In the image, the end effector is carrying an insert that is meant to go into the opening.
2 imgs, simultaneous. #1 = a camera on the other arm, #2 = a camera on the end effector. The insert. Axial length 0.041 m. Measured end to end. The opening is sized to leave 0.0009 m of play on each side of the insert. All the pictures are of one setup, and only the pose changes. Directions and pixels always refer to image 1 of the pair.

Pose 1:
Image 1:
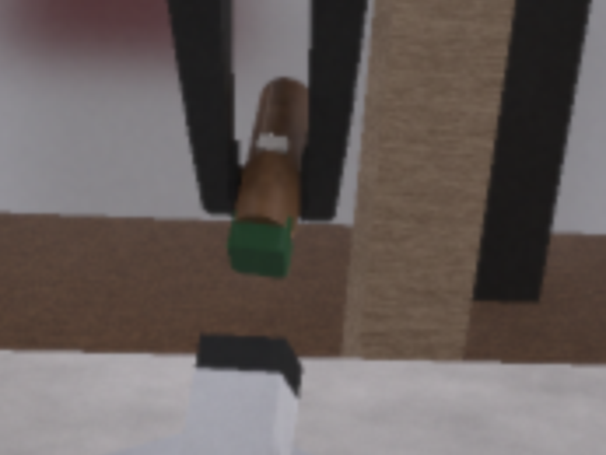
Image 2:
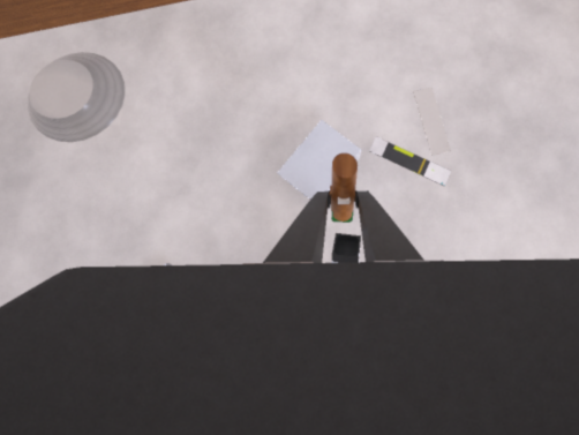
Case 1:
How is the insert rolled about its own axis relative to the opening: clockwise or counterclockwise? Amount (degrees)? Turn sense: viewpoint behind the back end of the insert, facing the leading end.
counterclockwise, 8°
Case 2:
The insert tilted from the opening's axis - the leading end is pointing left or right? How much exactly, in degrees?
left, 2°
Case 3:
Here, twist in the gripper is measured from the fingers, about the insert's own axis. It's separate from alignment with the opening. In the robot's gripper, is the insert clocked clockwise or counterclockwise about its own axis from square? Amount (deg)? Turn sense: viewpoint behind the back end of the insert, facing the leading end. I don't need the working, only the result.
0°
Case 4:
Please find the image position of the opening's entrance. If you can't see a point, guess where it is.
[253, 351]
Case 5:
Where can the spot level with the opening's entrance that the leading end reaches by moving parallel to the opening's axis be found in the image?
[242, 361]
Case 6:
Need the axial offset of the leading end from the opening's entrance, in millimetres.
22.9 mm

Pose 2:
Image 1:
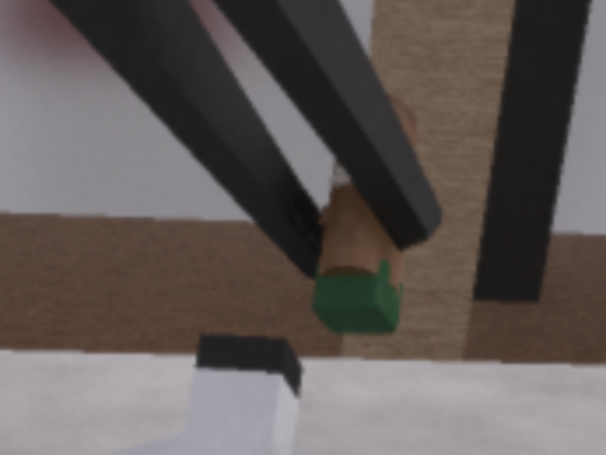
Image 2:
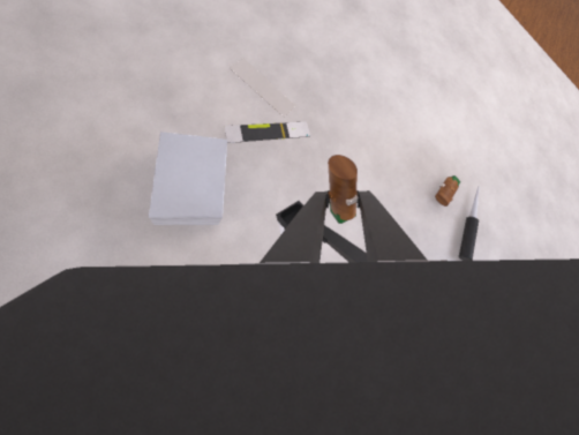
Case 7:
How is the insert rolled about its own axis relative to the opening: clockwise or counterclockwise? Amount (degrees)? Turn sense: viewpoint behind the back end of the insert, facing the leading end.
clockwise, 10°
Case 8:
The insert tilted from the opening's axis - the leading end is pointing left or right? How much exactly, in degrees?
0°
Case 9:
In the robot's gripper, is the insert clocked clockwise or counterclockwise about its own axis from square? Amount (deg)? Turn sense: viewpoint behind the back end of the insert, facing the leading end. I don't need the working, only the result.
counterclockwise, 30°
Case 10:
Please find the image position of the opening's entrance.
[253, 351]
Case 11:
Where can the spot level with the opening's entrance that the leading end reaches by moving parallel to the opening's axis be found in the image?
[354, 322]
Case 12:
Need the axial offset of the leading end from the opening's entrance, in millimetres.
0.2 mm

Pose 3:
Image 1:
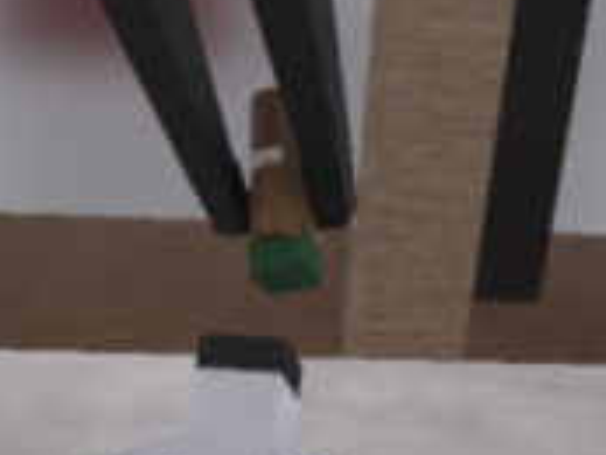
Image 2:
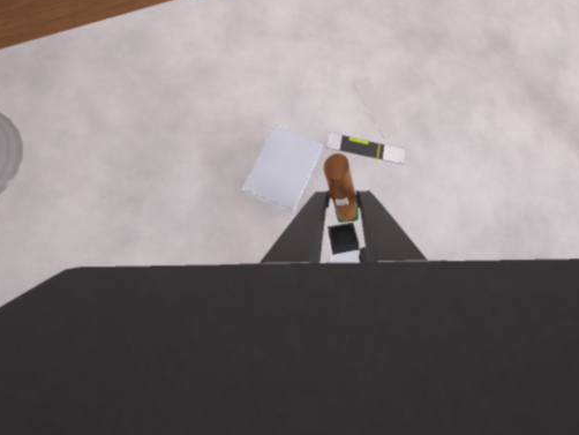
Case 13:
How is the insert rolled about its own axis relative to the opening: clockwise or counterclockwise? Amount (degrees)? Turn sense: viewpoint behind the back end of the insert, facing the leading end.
clockwise, 11°
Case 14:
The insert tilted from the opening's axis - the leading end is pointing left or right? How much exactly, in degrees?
right, 8°
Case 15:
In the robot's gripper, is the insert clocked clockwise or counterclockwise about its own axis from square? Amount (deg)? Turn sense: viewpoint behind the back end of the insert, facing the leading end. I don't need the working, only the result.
0°
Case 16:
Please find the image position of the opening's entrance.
[253, 351]
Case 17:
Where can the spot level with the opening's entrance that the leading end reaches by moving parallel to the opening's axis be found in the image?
[275, 356]
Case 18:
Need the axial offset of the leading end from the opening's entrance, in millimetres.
17.1 mm

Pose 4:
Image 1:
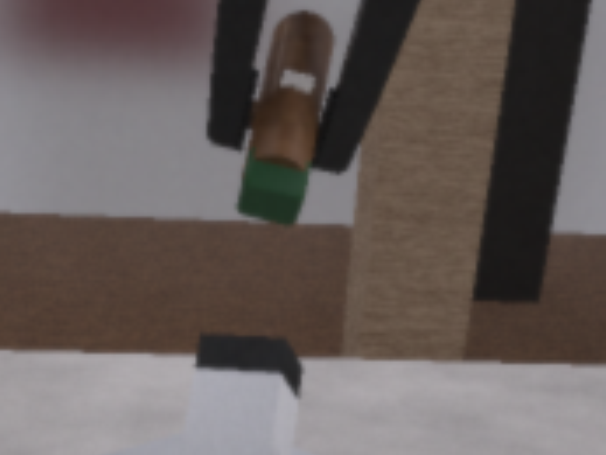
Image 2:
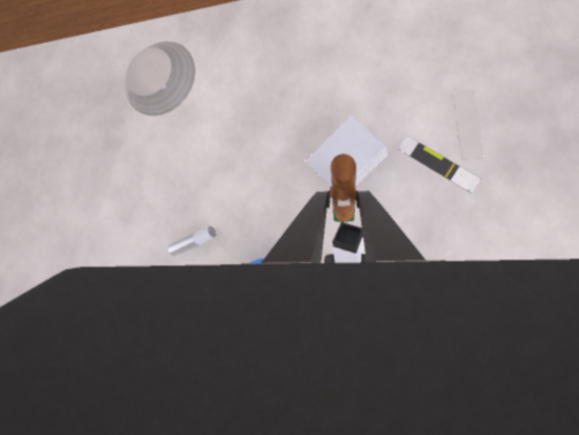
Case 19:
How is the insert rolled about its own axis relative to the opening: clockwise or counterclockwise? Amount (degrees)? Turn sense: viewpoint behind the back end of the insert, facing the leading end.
counterclockwise, 21°
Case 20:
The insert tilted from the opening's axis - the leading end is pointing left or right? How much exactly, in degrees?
left, 3°
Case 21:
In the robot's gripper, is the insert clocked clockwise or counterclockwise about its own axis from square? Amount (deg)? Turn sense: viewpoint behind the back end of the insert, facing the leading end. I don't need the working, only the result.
0°
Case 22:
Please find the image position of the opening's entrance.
[253, 351]
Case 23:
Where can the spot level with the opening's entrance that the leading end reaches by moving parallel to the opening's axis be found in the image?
[248, 343]
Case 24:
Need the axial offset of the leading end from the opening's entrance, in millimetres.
30.2 mm

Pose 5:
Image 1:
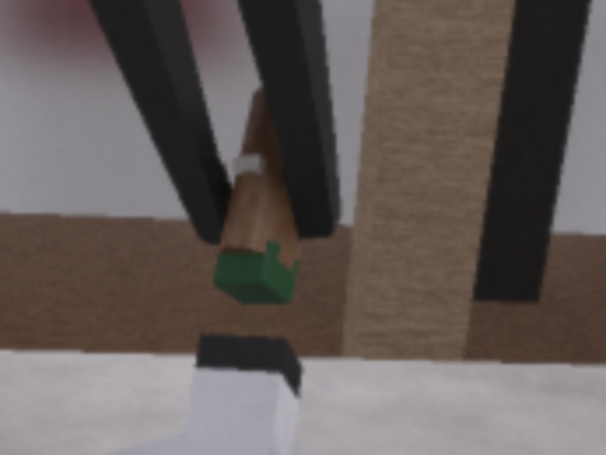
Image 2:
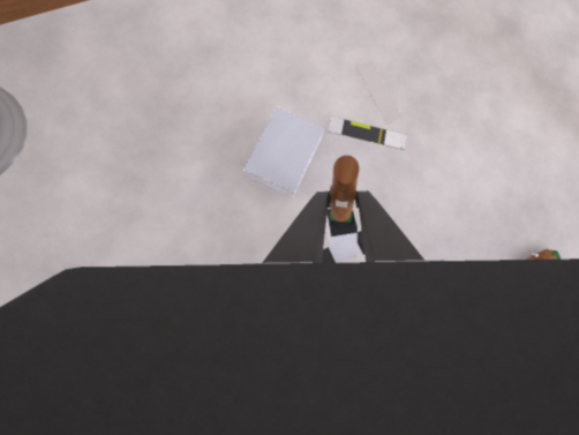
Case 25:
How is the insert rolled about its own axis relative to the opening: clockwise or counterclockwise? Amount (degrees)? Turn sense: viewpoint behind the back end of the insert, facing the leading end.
clockwise, 17°
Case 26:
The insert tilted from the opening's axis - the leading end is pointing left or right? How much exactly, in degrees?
left, 3°
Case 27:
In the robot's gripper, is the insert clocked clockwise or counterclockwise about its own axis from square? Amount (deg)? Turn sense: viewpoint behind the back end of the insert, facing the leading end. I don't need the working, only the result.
clockwise, 7°
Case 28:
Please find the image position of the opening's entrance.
[253, 351]
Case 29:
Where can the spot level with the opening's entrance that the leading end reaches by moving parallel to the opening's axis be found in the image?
[244, 343]
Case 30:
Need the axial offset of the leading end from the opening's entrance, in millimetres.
10.7 mm
